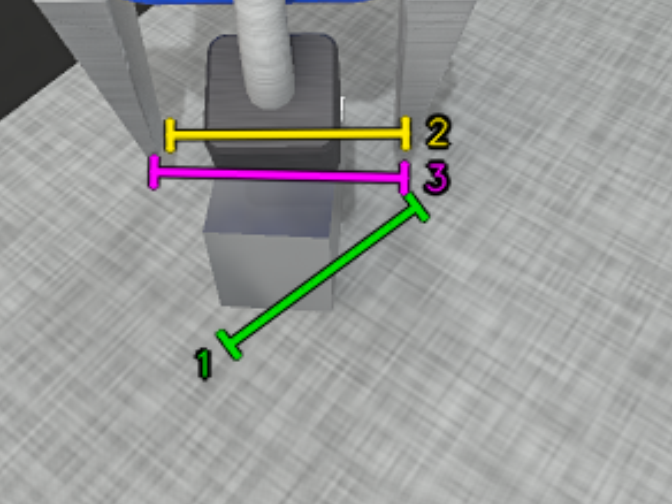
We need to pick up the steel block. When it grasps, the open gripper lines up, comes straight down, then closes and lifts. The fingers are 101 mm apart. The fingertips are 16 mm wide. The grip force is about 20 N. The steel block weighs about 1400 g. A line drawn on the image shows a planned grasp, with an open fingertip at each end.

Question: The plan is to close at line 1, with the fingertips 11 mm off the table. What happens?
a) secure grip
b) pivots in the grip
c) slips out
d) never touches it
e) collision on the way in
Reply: c
